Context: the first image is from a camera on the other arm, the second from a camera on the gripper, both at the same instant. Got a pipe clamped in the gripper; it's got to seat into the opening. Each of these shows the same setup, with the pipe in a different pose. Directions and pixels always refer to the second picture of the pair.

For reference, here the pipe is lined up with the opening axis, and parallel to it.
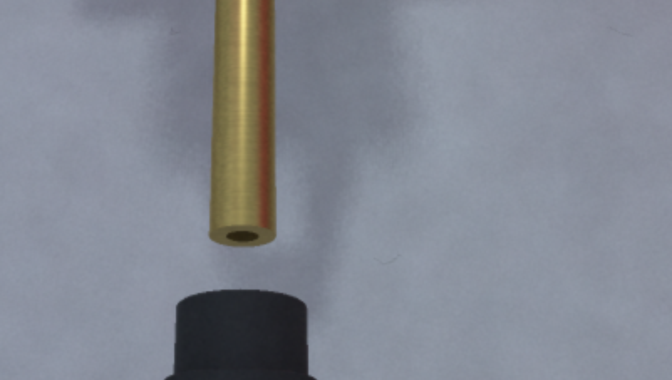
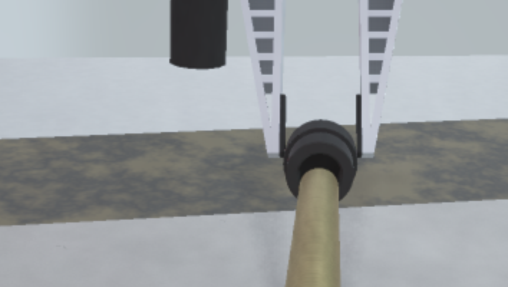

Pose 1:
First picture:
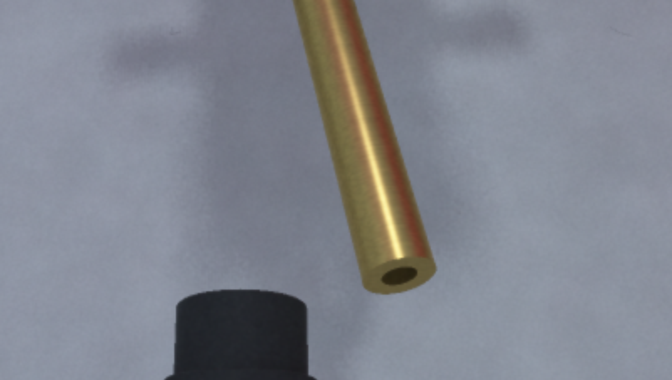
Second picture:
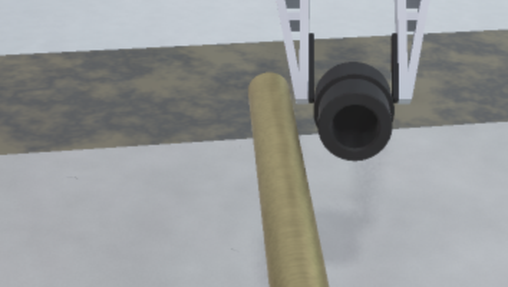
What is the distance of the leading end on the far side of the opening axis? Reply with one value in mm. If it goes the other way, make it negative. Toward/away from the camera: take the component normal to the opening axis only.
-9.4
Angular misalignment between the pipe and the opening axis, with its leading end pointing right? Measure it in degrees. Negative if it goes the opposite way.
-10
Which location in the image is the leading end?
[268, 90]
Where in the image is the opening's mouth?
[355, 127]
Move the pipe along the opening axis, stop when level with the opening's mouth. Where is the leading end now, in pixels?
[269, 88]
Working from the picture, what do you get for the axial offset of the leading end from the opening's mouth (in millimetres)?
1.6

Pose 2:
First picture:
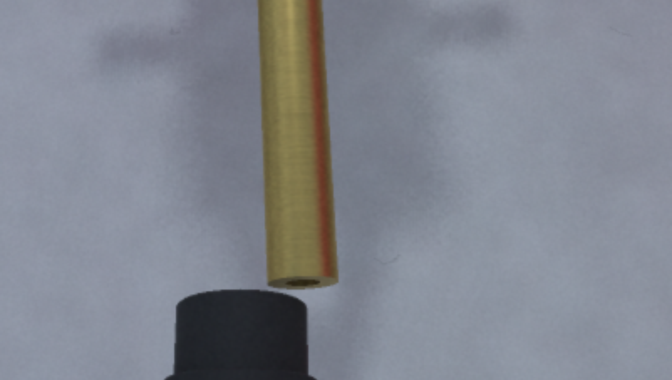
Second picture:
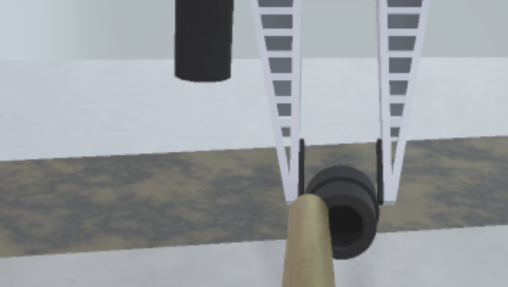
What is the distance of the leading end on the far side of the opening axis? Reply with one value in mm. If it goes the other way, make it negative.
-5.0
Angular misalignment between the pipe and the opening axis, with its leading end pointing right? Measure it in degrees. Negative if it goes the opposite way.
-2
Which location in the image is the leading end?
[308, 212]
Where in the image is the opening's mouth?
[341, 227]
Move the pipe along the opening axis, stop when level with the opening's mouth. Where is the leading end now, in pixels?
[308, 210]
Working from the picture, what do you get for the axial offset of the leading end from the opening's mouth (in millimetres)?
2.3

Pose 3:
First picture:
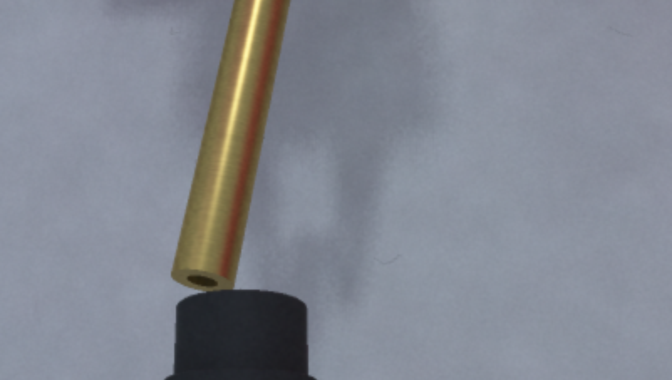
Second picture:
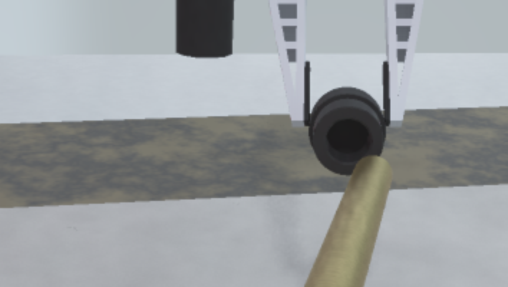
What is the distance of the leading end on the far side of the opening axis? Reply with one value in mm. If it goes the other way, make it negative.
8.7
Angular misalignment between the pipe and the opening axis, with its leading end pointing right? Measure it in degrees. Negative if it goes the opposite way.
10
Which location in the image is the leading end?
[373, 174]
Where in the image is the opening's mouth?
[348, 141]
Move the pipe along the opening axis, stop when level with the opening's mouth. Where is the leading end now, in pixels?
[372, 167]
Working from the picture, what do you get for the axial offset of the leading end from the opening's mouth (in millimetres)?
6.3
